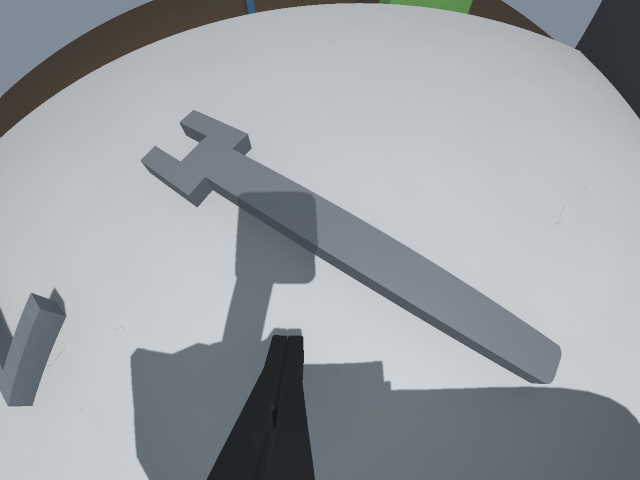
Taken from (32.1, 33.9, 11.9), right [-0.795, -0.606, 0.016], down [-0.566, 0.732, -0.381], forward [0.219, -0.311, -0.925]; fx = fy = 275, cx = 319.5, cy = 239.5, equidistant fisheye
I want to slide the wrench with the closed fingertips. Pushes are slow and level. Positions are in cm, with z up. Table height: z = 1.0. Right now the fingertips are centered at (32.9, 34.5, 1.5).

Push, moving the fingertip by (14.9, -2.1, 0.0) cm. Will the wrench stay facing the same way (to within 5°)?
Yes
